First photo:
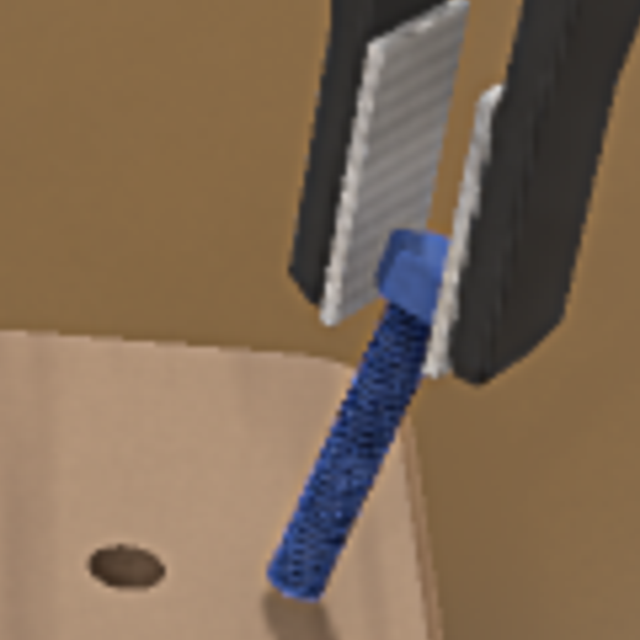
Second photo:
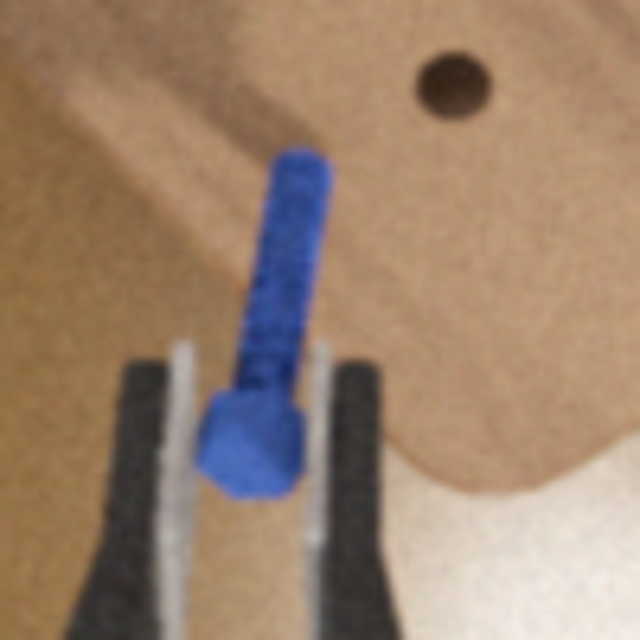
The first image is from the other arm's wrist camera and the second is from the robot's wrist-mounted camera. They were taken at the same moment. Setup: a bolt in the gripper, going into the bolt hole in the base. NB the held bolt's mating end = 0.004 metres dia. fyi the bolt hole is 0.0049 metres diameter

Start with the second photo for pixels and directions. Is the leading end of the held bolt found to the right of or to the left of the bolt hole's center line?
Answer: left
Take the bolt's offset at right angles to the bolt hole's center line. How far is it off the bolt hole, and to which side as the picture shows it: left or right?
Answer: 9.4 mm to the left
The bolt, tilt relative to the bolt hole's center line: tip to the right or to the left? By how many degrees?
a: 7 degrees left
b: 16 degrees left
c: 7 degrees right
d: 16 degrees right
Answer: c
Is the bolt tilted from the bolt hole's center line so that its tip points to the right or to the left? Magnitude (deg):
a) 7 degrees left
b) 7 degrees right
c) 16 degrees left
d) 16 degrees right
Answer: b
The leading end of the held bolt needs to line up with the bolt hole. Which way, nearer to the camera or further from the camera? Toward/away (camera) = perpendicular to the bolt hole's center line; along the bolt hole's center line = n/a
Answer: nearer
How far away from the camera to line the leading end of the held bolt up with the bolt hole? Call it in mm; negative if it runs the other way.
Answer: -5.1
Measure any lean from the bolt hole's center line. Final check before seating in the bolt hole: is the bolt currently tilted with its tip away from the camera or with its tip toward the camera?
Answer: It is tilted with its tip 16° toward the camera.
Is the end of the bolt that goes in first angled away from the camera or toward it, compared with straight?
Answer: toward
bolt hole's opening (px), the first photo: [126, 567]
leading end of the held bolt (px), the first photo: [293, 585]
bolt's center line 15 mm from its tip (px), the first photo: [387, 378]
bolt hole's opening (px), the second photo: [453, 87]
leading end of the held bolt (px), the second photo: [302, 169]
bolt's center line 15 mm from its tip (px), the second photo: [269, 352]
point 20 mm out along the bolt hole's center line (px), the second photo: [465, 258]
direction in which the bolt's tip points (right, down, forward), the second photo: [0.11, -0.73, 0.67]
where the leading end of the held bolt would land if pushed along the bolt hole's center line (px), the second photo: [302, 162]
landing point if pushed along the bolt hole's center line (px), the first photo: [291, 596]
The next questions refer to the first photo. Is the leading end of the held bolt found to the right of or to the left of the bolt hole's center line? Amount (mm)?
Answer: right, 10.6 mm
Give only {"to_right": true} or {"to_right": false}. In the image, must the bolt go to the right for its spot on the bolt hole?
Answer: {"to_right": false}
